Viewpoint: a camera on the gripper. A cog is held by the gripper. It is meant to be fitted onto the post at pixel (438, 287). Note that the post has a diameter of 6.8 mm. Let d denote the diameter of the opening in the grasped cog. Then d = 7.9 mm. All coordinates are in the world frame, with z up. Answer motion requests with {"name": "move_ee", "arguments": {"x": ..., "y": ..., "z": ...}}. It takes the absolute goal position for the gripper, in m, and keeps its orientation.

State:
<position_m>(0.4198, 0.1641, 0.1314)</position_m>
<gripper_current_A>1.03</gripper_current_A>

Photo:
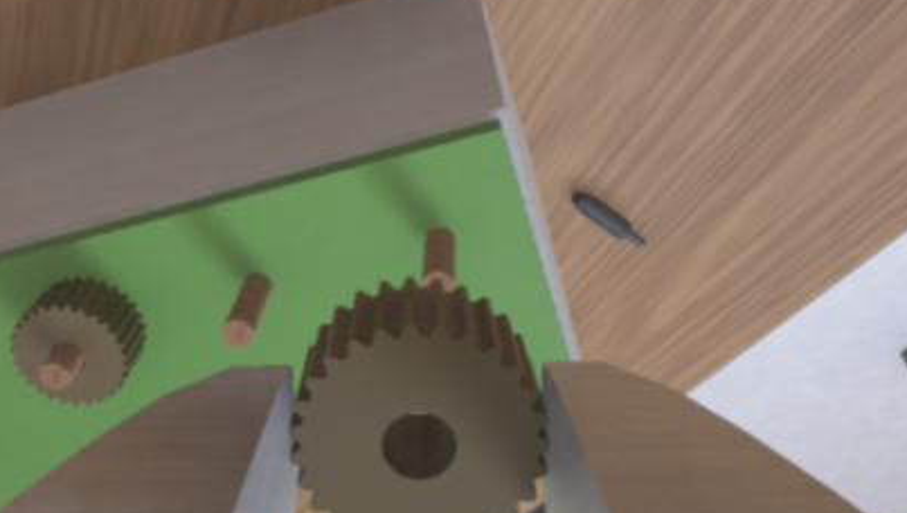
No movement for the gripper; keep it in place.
{"name": "move_ee", "arguments": {"x": 0.4198, "y": 0.1641, "z": 0.1314}}
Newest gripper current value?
1.03 A
